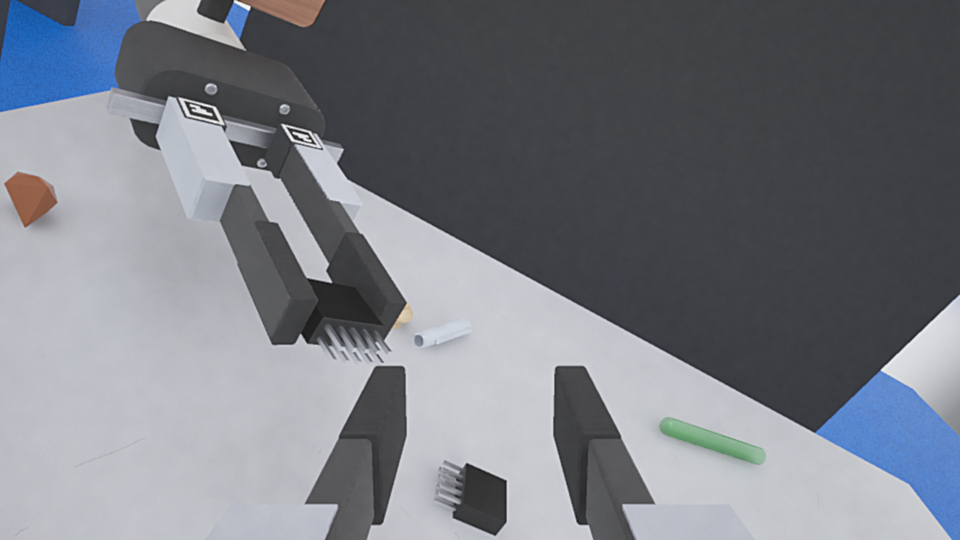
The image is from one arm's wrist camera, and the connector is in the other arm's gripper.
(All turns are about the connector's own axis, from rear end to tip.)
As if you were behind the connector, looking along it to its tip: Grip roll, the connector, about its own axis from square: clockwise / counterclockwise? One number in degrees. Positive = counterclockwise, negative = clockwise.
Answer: +9
